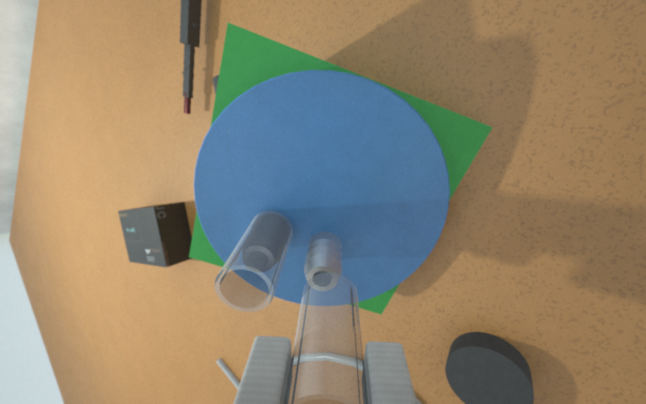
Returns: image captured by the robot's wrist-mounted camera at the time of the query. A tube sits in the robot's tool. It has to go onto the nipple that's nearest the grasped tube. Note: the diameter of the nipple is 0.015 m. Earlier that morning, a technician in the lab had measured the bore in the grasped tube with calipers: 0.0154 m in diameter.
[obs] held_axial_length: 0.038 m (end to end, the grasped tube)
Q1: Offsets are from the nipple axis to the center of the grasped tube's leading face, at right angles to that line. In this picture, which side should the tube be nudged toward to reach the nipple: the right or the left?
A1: It should be nudged toward the left.
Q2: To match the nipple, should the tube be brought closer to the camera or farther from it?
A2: Farther
